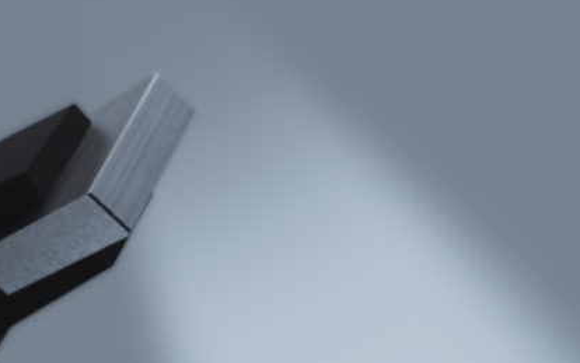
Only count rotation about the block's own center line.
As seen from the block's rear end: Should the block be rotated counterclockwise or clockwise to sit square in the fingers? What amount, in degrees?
4 degrees counterclockwise

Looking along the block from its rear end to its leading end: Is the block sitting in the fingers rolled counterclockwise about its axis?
No

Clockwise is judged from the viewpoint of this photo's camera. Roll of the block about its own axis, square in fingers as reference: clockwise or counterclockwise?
Counterclockwise
